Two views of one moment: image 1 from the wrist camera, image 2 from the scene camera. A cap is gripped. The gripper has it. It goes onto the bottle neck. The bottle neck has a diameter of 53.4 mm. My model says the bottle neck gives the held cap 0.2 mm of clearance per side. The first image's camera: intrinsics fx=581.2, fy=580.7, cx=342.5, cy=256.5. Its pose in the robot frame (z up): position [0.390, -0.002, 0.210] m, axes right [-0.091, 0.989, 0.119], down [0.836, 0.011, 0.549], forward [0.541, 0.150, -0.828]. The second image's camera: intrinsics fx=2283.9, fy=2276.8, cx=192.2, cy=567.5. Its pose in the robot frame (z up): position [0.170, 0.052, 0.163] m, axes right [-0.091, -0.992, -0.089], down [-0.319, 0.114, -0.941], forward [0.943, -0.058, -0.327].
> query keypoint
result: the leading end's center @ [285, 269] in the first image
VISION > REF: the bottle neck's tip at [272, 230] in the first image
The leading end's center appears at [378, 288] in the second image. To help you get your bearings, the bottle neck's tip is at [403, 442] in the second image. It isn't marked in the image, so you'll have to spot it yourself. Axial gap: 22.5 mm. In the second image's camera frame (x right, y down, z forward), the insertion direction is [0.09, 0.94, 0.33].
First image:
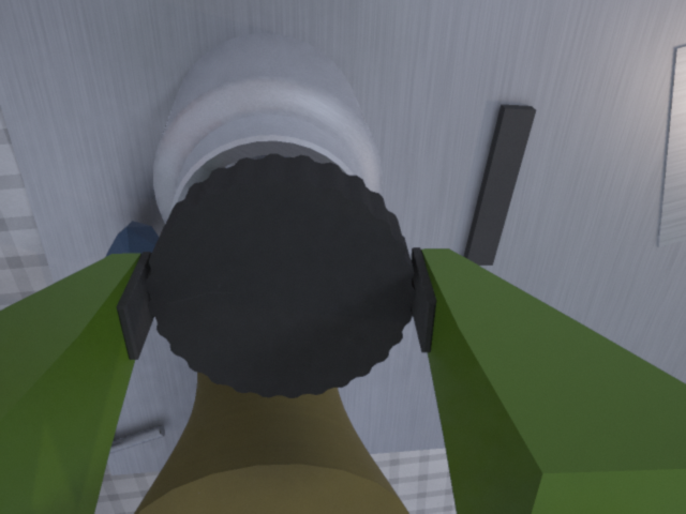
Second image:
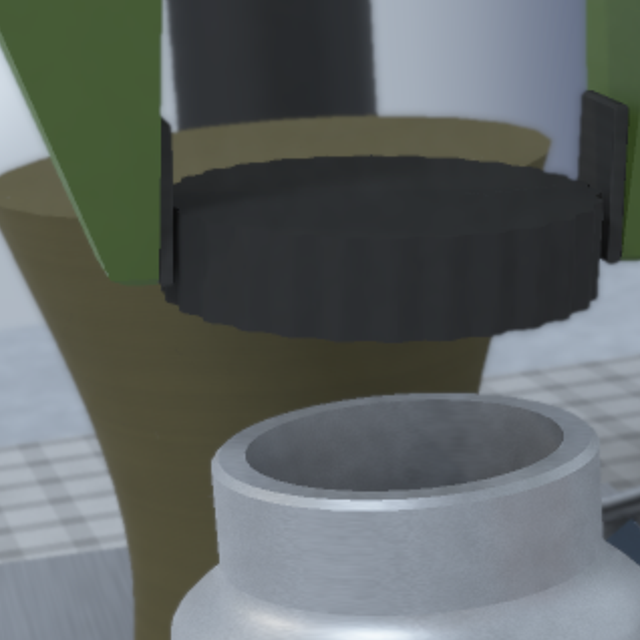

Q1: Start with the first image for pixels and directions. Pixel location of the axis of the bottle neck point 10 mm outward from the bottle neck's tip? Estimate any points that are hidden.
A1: [272, 250]
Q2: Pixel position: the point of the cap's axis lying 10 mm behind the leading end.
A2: [283, 294]
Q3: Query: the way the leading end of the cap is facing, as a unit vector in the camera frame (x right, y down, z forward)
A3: [-0.04, -0.53, 0.85]
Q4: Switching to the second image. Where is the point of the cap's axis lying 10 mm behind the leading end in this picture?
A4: [379, 214]
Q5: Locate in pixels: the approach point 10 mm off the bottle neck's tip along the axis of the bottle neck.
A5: [398, 372]
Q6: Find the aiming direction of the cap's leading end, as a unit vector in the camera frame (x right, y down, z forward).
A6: [0.01, 0.94, 0.34]
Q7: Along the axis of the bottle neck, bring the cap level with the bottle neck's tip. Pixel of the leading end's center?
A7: [388, 450]
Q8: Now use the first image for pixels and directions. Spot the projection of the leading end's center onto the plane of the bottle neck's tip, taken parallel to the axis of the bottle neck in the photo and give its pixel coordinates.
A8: [282, 221]
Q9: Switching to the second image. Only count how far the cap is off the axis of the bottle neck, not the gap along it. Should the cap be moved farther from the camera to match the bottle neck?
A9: Yes
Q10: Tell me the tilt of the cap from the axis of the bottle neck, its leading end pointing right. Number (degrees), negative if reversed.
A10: -4.6
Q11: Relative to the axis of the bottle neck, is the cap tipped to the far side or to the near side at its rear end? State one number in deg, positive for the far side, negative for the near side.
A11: -0.7
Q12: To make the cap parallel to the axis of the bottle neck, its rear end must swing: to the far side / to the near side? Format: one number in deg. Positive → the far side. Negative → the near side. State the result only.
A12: 0.7
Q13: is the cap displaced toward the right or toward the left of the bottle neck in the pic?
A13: toward the left
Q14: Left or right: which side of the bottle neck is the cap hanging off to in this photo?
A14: left
